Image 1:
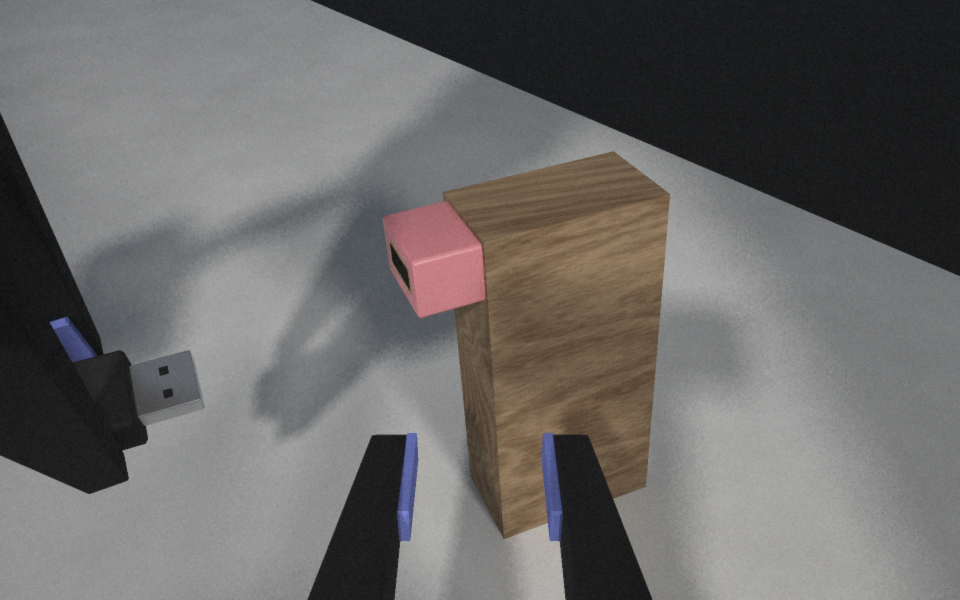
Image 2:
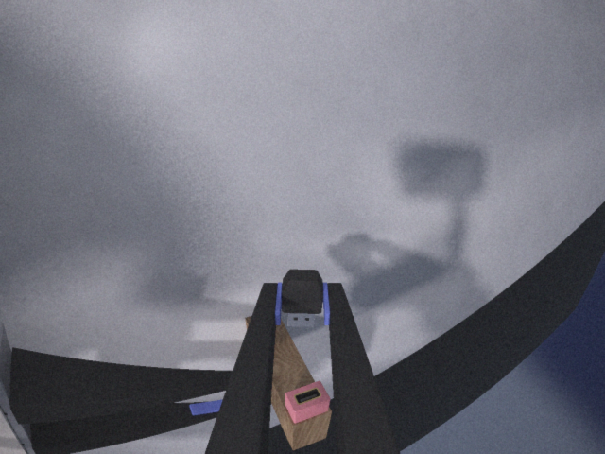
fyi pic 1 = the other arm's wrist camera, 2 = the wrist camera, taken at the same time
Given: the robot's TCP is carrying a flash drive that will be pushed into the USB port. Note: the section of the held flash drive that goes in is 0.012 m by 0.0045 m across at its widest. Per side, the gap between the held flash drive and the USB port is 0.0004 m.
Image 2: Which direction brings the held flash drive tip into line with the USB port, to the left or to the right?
right
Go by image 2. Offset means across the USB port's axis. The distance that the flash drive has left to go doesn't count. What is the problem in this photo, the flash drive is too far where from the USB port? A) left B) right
A
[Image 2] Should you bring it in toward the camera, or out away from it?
In toward the camera
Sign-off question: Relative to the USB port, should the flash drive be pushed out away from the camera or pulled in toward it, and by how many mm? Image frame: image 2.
In toward the camera, 14.0 mm
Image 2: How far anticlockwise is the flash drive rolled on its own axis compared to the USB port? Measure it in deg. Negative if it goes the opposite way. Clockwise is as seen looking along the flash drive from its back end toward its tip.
-23.5
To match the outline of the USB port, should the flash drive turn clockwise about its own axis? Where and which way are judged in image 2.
no
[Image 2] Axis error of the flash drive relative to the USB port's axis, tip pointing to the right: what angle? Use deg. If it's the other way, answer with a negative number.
-0.7
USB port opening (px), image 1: (400, 266)
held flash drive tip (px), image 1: (197, 379)
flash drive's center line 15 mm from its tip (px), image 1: (120, 400)
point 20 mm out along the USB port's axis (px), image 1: (304, 291)
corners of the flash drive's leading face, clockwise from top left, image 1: (189, 349), (194, 359), (205, 409), (200, 399)
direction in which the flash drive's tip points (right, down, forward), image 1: [0.93, -0.26, 0.26]
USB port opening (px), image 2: (307, 395)
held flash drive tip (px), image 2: (300, 323)
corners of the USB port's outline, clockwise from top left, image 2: (294, 396), (316, 388), (320, 395), (298, 403)
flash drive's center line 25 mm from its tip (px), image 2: (302, 284)
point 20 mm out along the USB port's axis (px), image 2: (309, 376)
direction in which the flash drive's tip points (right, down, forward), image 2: [-0.04, 0.85, 0.53]
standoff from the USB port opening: 44.5 mm
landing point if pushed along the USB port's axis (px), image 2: (299, 374)
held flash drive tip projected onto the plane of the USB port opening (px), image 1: (406, 320)
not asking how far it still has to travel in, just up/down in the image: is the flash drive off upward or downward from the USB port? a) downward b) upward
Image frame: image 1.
a
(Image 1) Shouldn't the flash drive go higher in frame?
Yes
